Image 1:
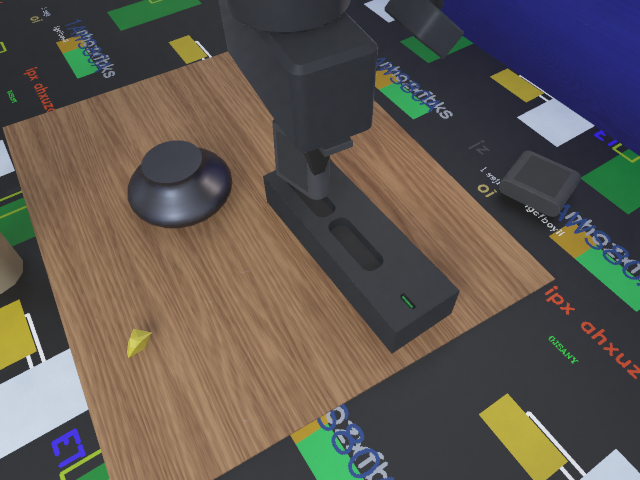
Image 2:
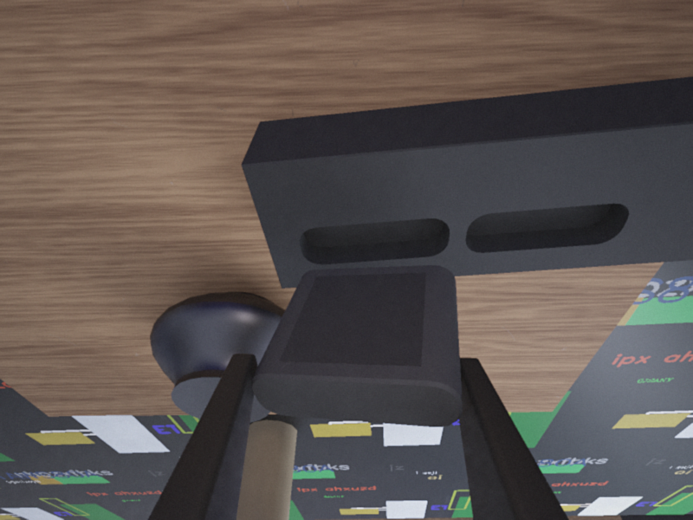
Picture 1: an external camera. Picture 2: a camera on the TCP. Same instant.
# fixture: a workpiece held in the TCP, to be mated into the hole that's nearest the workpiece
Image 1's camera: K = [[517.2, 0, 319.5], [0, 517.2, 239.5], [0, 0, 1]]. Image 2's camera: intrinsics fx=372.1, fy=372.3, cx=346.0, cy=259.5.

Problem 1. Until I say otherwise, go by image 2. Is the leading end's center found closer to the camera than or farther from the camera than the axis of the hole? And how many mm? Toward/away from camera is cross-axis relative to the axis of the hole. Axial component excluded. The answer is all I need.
6.9 mm farther
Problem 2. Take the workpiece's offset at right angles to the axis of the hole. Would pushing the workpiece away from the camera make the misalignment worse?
Yes
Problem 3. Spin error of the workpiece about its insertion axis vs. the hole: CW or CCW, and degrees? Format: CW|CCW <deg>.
CCW 6
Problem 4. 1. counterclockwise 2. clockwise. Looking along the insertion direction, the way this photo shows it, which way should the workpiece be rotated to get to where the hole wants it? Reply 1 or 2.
2
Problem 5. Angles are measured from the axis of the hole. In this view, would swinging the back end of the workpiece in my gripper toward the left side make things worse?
Yes
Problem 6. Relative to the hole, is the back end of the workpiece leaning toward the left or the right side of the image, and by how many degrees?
Toward the left side, 11 degrees
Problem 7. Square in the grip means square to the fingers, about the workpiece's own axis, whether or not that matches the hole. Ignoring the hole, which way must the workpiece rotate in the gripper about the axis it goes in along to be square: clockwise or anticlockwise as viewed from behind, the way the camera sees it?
clockwise
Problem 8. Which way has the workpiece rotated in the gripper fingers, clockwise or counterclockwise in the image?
Counterclockwise
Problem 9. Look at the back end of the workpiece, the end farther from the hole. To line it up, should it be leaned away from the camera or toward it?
Away
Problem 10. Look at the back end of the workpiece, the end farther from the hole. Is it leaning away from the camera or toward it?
Toward it
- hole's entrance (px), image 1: (310, 193)
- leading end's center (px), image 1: (302, 183)
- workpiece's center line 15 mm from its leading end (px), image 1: (301, 167)
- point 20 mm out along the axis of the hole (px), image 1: (309, 177)
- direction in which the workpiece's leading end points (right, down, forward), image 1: [0.01, 0.77, 0.64]
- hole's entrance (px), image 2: (373, 242)
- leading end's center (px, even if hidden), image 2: (375, 286)
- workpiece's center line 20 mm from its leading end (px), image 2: (366, 325)
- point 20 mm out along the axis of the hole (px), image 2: (376, 279)
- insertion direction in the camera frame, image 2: [0.01, -0.68, 0.73]
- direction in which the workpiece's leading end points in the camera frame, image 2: [0.20, -0.57, 0.80]
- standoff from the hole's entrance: 16.8 mm
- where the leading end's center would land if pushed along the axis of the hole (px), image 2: (373, 256)
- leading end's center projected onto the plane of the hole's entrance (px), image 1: (303, 196)
